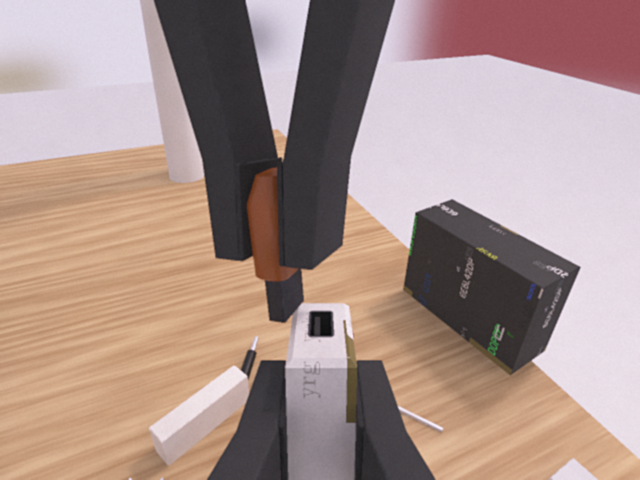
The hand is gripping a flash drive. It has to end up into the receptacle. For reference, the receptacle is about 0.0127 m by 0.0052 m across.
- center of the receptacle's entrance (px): [321, 323]
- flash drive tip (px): [287, 310]
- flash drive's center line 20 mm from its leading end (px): [280, 236]
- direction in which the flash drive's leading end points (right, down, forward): [0.06, 0.94, 0.33]
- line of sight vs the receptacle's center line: 62°
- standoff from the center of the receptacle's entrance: 1.3 mm
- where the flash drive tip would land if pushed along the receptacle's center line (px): [287, 315]
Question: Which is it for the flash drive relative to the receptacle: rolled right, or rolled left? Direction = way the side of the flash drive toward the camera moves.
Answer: left
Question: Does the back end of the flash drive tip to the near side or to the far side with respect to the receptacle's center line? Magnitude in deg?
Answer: near side, 2°
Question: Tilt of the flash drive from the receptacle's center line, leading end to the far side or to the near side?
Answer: far side
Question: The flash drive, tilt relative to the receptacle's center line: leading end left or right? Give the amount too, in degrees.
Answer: right, 4°
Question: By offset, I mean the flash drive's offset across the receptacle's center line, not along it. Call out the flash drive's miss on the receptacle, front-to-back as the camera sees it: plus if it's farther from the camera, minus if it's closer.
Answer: +4.4 mm
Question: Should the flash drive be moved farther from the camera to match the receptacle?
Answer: No
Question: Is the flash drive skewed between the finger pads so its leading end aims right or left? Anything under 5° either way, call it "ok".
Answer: ok
